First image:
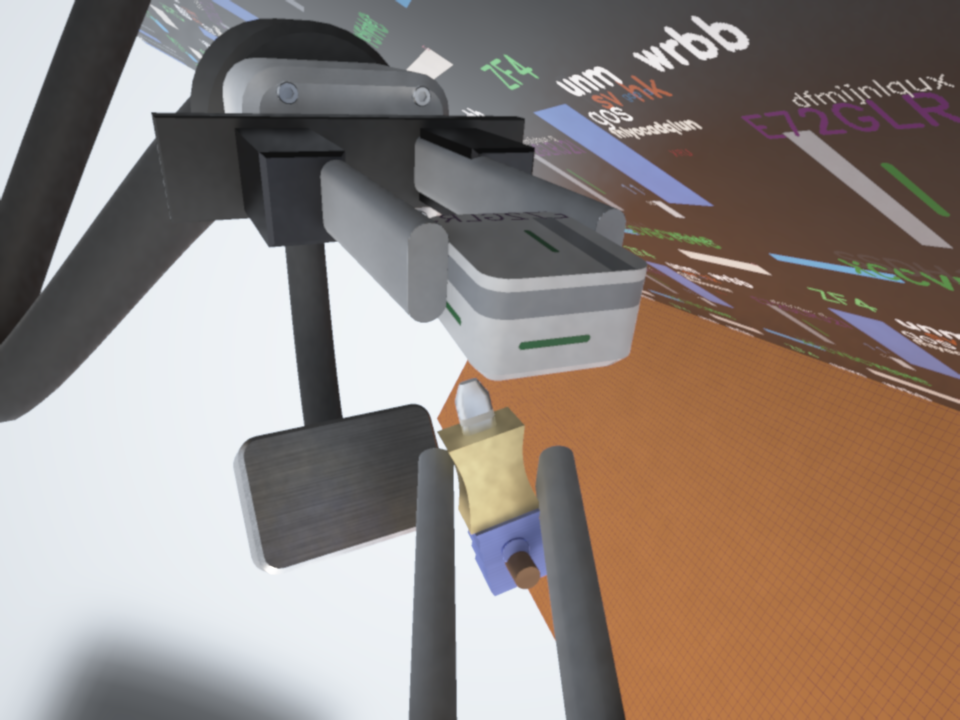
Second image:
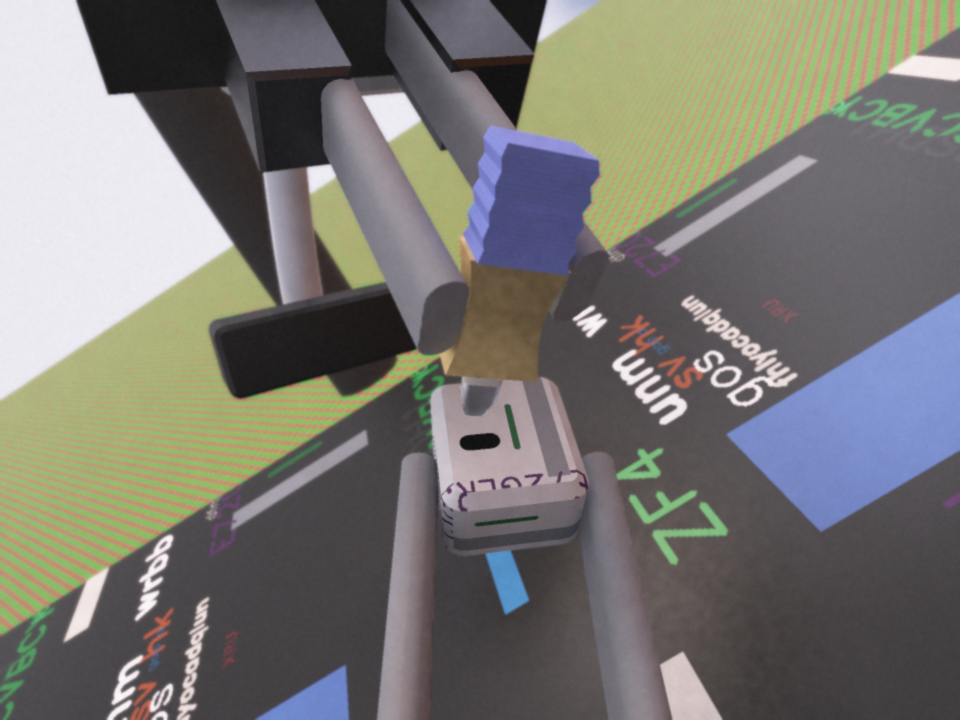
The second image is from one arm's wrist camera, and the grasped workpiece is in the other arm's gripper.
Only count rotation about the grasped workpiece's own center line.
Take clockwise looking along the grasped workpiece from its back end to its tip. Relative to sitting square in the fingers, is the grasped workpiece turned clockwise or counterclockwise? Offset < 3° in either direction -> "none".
Clockwise
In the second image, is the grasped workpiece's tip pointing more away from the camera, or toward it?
Away
